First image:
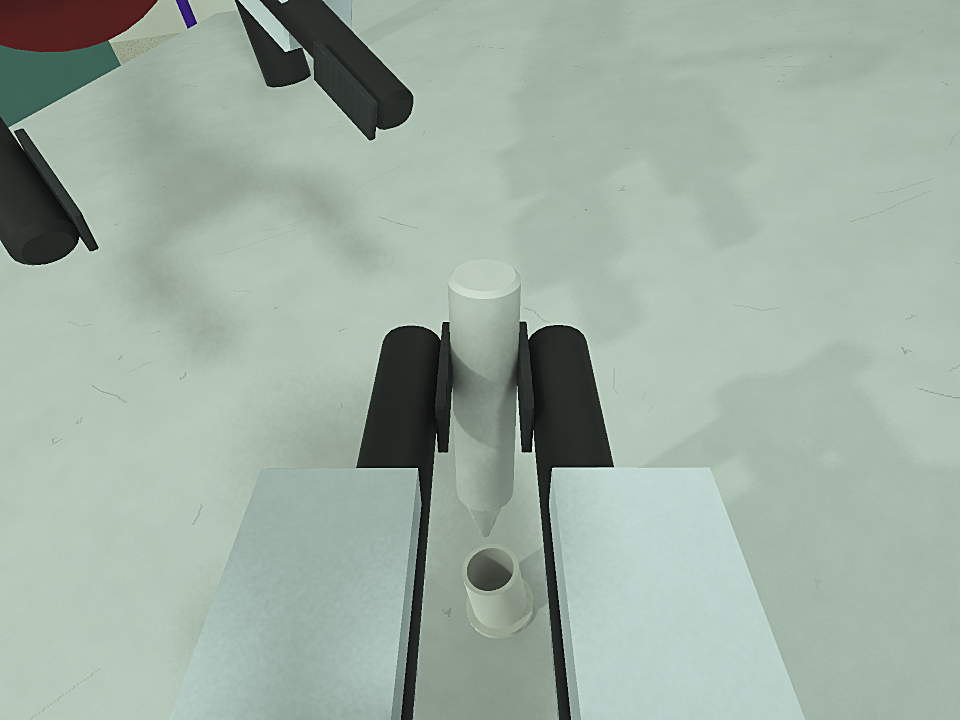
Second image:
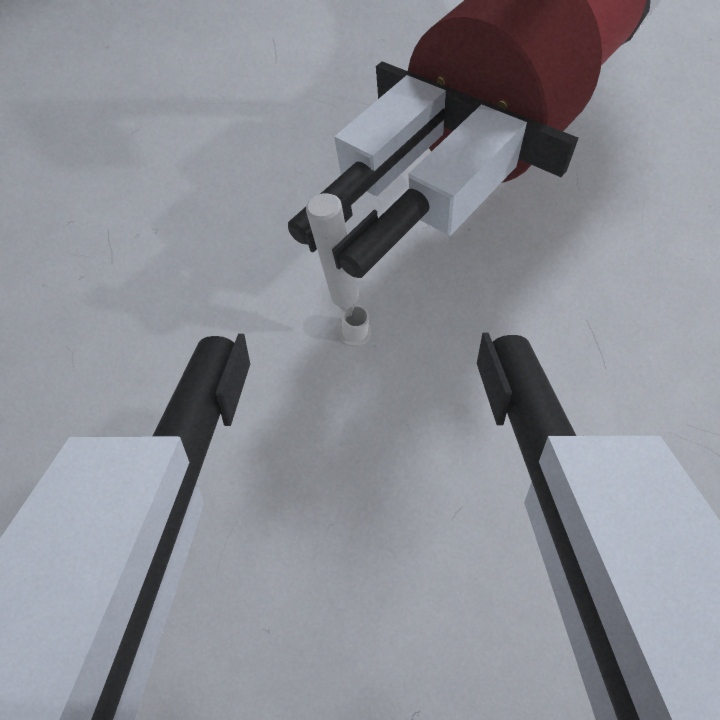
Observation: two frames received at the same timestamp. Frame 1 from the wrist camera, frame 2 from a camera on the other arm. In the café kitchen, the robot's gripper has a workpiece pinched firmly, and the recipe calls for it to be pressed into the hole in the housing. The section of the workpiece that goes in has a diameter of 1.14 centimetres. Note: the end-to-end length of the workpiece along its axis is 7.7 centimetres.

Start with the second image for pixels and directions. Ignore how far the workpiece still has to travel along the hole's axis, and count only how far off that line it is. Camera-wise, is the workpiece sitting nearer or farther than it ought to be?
nearer

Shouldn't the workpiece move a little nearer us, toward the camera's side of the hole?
No

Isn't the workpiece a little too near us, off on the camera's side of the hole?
Yes

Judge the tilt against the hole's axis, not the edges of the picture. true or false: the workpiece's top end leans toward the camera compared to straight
false

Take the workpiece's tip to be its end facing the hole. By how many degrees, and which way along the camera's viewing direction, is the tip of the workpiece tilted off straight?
4° toward the camera

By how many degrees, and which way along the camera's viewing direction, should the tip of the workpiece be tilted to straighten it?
4° away from the camera

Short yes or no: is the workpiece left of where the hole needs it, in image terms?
Yes

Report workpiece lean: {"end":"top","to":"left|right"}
{"end":"top","to":"left"}

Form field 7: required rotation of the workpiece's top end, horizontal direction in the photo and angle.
Right, 9°
